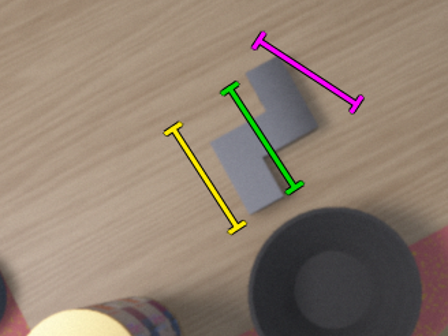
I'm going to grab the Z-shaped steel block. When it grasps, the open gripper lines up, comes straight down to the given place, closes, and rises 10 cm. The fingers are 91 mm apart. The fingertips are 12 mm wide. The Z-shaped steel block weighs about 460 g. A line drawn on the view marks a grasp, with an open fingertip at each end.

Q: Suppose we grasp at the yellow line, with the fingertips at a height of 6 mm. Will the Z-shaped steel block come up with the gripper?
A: No
